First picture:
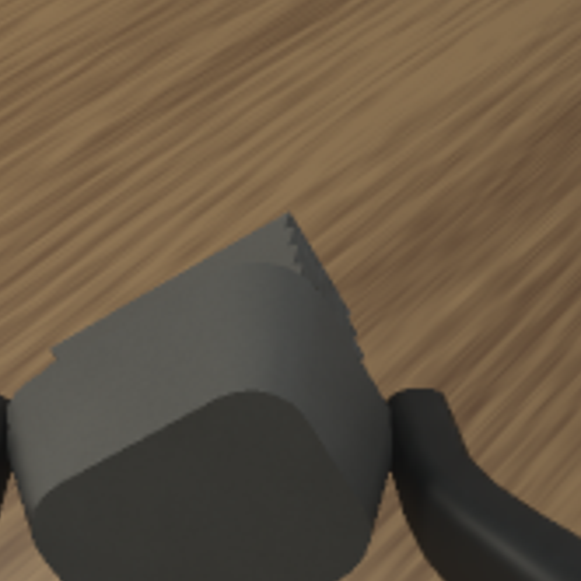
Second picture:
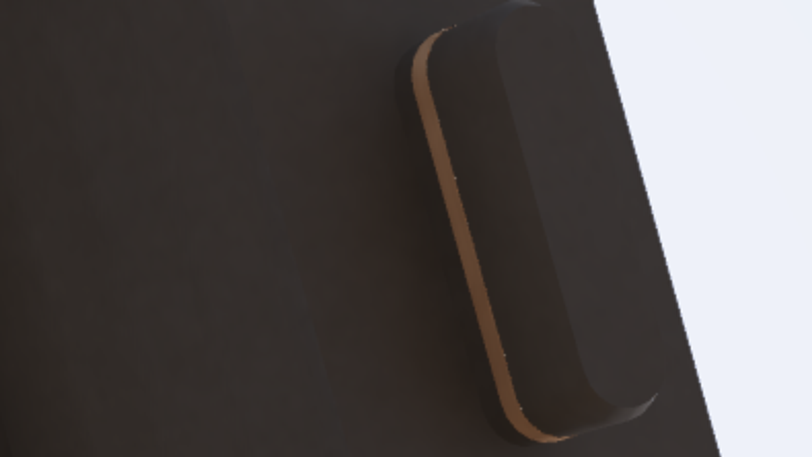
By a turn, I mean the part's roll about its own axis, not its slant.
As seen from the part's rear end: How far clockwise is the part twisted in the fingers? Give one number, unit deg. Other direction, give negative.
-31
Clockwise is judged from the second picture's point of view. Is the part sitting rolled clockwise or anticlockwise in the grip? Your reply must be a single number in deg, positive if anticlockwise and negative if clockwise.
-31
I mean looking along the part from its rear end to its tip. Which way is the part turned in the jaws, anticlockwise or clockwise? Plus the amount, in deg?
31° anticlockwise
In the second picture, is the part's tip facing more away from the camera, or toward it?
Toward
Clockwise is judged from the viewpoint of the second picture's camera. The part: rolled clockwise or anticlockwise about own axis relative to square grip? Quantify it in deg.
31° clockwise
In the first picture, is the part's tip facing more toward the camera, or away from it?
Away
